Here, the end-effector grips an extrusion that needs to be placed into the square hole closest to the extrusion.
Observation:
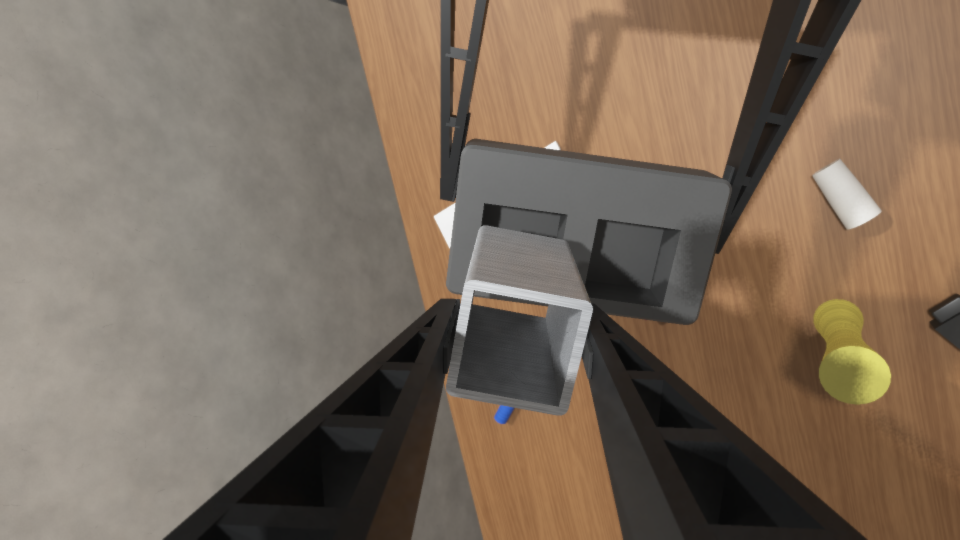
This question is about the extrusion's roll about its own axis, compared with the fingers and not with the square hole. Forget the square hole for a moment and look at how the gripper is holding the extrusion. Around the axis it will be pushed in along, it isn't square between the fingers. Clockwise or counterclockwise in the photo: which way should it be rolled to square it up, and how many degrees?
counterclockwise, 9 degrees
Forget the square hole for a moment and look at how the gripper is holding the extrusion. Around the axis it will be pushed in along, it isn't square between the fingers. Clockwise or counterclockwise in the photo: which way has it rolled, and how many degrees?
clockwise, 9 degrees
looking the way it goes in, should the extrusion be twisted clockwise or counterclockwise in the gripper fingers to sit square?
counterclockwise
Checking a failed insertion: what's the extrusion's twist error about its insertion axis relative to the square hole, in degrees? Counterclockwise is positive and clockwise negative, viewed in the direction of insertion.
-3°
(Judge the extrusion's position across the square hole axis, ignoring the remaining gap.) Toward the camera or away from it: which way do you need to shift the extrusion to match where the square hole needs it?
Toward
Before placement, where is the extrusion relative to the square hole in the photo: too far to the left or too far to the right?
It's too far to the left.
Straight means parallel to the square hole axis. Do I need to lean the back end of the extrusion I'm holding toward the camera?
No.
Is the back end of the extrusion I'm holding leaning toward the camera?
Yes.
